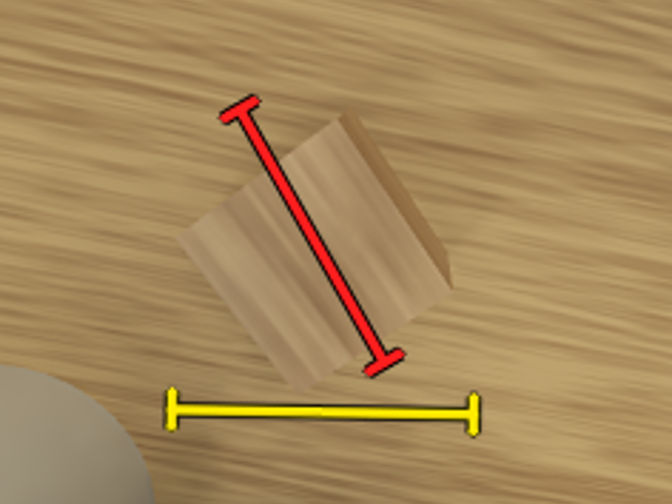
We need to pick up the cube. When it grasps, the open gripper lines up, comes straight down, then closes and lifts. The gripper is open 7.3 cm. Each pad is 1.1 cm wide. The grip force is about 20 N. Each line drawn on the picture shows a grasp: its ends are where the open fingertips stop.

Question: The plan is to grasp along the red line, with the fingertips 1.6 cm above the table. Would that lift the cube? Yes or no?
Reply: Yes
